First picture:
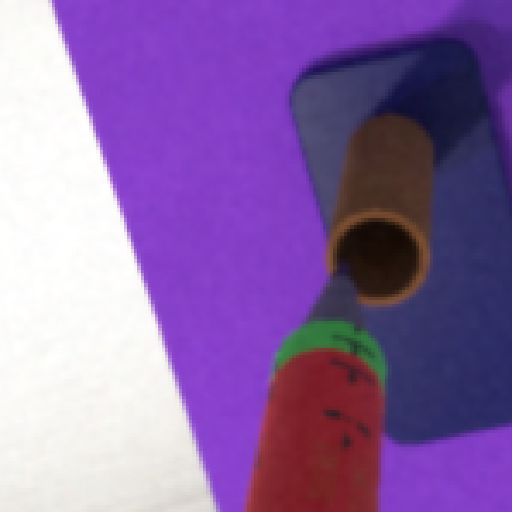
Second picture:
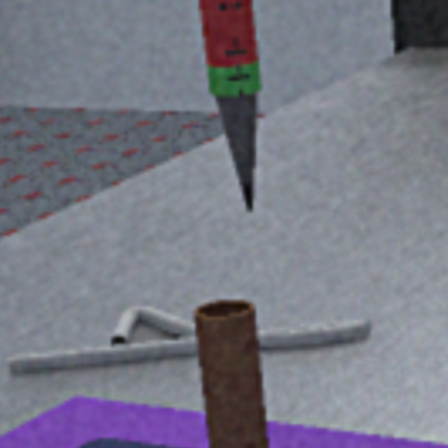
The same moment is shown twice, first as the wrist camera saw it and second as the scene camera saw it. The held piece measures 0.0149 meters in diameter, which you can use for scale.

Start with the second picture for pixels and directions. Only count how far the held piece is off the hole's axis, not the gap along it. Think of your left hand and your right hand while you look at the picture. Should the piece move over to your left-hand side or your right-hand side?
It should move over to the left-hand side.
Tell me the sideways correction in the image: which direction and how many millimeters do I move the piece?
Left, 11 mm
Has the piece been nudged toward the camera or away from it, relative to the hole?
Toward it
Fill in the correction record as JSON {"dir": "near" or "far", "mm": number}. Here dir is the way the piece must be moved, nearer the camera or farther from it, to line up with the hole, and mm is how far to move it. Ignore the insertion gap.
{"dir": "far", "mm": 6}
